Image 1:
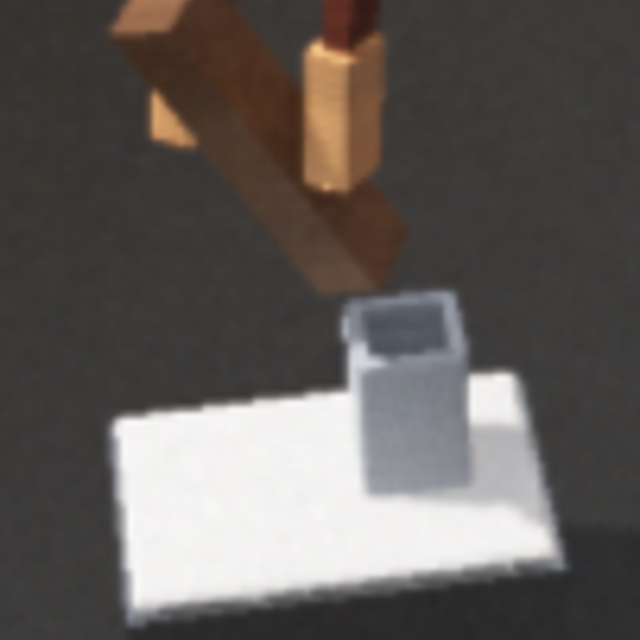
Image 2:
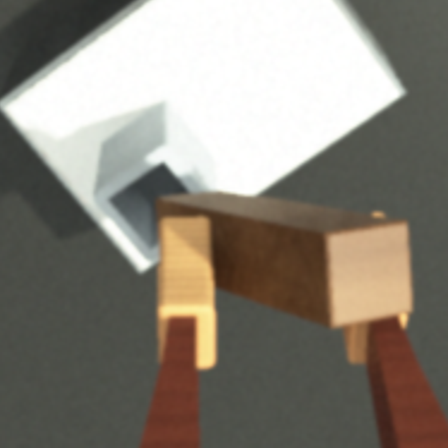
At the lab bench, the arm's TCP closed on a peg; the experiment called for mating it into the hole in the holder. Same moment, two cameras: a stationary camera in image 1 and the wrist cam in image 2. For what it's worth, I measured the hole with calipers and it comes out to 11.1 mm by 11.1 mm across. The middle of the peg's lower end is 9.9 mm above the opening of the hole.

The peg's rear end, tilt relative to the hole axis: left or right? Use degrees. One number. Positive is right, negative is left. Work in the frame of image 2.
21.4

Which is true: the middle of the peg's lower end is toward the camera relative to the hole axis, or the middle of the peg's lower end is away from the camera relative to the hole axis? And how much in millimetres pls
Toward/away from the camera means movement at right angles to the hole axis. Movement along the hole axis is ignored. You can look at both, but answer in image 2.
toward, 0.8 mm

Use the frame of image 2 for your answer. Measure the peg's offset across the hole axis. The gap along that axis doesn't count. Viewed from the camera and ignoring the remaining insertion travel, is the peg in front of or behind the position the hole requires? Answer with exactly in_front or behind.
in_front

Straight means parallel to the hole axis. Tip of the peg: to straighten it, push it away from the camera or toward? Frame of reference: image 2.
Toward

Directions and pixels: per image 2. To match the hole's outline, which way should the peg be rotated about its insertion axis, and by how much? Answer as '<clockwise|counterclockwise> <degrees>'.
counterclockwise 35.7

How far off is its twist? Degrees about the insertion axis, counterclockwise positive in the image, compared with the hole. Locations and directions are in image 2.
-35.7

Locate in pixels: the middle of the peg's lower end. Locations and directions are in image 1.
(366, 263)

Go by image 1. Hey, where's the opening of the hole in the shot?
(405, 329)

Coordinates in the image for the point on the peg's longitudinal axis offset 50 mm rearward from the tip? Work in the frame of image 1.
(163, 10)

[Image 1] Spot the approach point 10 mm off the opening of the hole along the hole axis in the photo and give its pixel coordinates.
(402, 269)

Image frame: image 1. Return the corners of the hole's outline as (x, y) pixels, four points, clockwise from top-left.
(359, 309), (441, 299), (452, 350), (369, 359)

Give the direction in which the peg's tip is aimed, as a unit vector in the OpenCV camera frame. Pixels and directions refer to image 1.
[0.48, 0.71, 0.52]

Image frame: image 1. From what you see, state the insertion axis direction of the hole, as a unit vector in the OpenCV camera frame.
[0.01, 0.87, 0.48]

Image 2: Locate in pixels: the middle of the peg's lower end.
(190, 228)

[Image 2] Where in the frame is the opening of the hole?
(156, 205)

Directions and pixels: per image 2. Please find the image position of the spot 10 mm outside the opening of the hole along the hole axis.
(156, 234)

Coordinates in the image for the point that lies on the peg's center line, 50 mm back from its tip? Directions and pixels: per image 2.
(363, 272)

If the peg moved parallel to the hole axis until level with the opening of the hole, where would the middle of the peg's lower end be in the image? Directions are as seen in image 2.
(189, 200)

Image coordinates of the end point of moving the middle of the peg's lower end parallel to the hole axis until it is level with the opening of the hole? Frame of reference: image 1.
(369, 322)

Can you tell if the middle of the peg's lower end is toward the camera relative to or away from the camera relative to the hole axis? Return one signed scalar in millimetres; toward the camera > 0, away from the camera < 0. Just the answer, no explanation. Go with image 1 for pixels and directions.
-1.9

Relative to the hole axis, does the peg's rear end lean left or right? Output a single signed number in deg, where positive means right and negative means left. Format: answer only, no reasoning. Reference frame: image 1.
-28.3

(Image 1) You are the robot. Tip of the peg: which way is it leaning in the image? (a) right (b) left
a
